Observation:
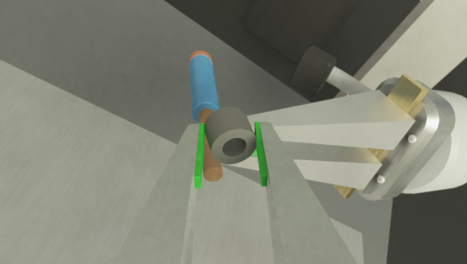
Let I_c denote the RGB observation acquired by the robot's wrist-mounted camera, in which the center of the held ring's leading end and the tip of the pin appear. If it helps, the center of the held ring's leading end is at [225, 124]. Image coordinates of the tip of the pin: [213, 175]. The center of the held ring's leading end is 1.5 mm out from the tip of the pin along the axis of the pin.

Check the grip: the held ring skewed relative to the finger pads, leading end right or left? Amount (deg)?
Left, 13°
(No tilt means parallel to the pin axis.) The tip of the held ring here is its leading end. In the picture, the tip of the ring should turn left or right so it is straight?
right
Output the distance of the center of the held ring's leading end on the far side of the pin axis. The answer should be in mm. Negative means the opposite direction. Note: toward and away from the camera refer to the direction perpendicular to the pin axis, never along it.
-26.8
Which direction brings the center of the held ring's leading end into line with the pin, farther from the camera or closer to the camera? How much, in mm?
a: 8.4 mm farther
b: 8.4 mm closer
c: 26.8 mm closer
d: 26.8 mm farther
d
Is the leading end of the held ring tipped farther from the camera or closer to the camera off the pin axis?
Closer
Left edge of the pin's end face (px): [204, 176]
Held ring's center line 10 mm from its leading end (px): [232, 141]
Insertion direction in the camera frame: [-0.12, -0.59, 0.80]
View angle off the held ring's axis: 42°
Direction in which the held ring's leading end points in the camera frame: [-0.25, -0.64, 0.72]
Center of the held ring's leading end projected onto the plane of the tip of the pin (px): [225, 121]
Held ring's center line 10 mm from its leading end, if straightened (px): [228, 139]
